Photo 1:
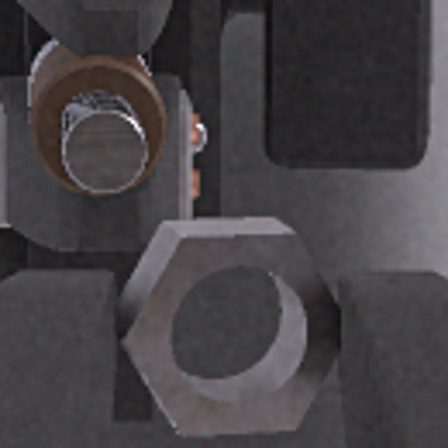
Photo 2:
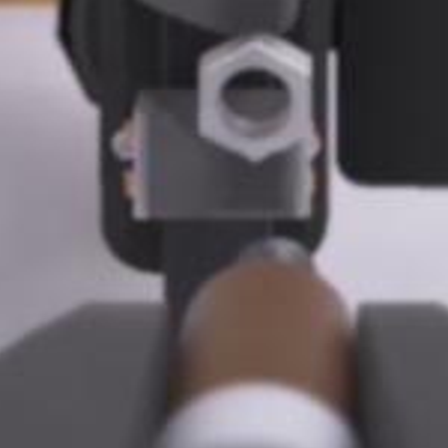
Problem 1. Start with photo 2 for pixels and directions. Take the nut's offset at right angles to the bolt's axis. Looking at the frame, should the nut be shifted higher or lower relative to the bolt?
Lower
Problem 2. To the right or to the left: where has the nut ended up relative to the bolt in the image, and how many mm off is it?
To the left, 3 mm
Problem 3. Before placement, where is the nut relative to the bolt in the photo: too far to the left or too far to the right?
It's too far to the left.
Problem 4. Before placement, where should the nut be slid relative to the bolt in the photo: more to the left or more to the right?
It should be slid more to the right.
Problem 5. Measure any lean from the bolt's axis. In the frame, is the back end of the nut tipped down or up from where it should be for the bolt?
up
